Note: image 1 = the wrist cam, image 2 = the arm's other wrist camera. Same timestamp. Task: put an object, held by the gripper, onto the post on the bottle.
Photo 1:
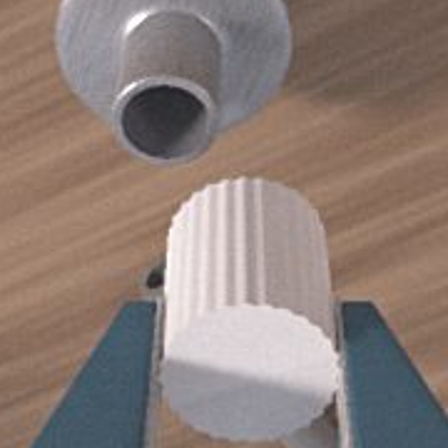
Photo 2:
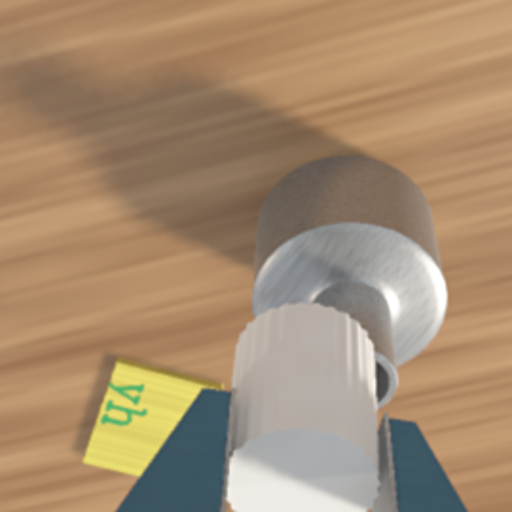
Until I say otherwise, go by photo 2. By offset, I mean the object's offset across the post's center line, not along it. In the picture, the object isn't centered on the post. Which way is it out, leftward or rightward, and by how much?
Leftward, 7.7 mm
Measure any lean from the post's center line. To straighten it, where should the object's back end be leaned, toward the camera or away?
It should be leaned toward the camera.
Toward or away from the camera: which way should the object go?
Away from the camera
